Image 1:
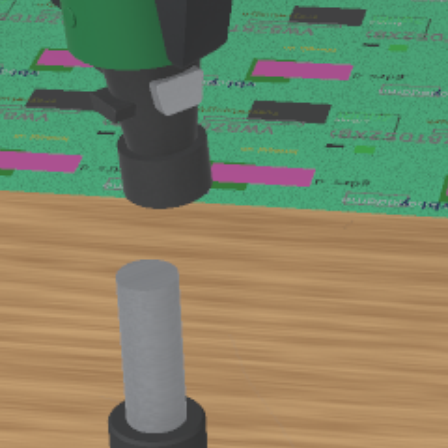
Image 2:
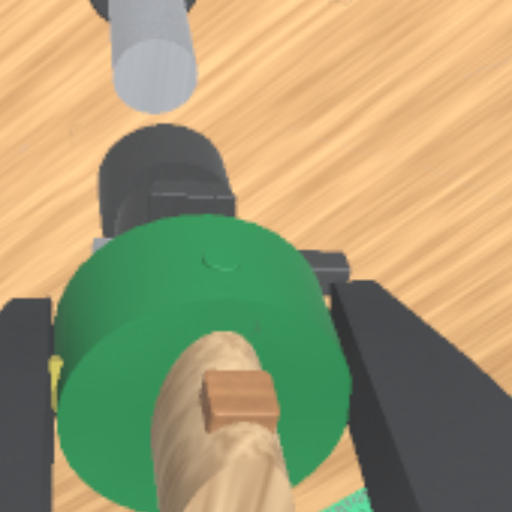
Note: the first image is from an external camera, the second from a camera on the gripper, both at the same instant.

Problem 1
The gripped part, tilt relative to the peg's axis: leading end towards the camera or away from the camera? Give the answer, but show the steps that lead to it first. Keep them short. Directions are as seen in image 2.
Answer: Leading end at [161, 179]
50 mm back along its center line: [216, 470]
If it were straight, that would be at [193, 492]
The difference has a component of 18.4 px towards the camera
At about 7.35 px/mm, that's 18.4 / 7.35 = 2.5 mm
Its rear end leans asin(2.5 / 50) = 3° that way, so its leading end points away from the camera
=> Away
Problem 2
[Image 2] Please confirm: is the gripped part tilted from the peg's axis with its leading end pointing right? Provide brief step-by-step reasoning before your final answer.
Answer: Leading end at [161, 179]
50 mm back along its center line: [216, 470]
If it were straight, that would be at [193, 492]
The difference has a component of 24.3 px right
At about 11.44 px/mm, that's 24.3 / 11.44 = 2.1 mm
Its rear end leans asin(2.1 / 50) = 2° that way, so its leading end points left
=> No
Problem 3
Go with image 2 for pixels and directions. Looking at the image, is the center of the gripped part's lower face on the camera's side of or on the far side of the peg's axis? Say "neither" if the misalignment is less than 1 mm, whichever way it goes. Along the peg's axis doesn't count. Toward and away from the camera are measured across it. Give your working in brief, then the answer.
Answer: Image 2: leading end at [161, 179], peg at [155, 77]
Image 1: leading end at [168, 187], peg at [147, 274]
Let g be the gap along the axis, d the offset away from image 2's camera, and s the offset to the right in image 2
s ≈ -0.8 mm
In image 2 it looks 12.4 mm out along the axis: 0.49 g + 0.87 d = 12.4
In image 1 it looks 14.9 mm out along the axis: 0.86 g + 0.33 d + 0.38 s = 14.9
Solving: g = 15.6 mm, d = 5.5 mm
=> Far side
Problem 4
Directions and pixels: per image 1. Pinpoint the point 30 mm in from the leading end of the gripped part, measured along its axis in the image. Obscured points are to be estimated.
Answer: [147, 30]
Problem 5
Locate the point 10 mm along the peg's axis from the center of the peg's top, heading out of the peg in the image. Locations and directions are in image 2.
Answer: [160, 116]
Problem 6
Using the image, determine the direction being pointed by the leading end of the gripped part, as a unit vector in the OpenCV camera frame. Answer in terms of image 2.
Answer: [-0.03, -0.40, 0.92]
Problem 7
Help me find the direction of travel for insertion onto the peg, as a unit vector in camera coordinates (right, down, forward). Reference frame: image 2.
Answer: [0.01, -0.45, 0.89]
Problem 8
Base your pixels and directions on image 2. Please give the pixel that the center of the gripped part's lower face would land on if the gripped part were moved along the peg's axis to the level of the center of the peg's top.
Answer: [153, 114]
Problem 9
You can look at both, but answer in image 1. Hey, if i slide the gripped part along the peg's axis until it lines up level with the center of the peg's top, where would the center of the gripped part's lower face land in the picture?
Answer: [172, 264]
